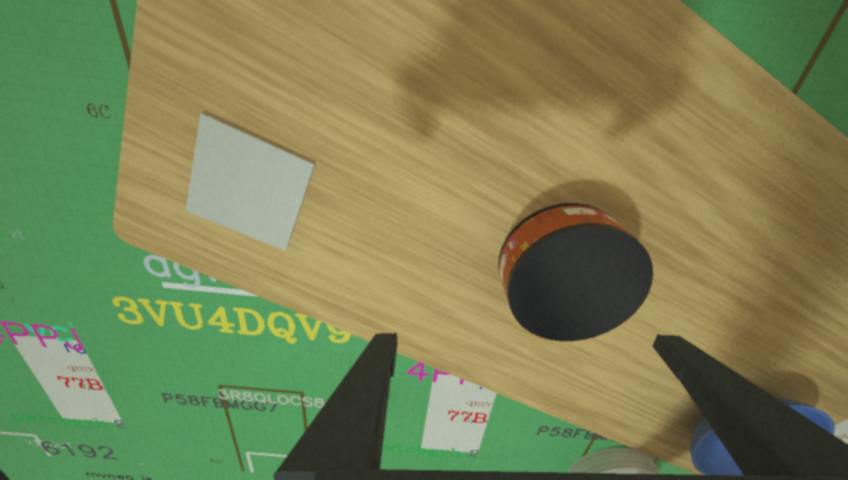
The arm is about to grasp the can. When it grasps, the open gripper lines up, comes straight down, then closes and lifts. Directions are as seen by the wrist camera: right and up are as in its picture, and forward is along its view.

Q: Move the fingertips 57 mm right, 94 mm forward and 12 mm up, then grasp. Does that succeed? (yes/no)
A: yes

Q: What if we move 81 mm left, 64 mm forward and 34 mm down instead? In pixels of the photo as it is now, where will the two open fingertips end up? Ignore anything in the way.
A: (261, 365) and (426, 367)

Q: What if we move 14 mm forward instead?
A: (400, 328) and (630, 329)
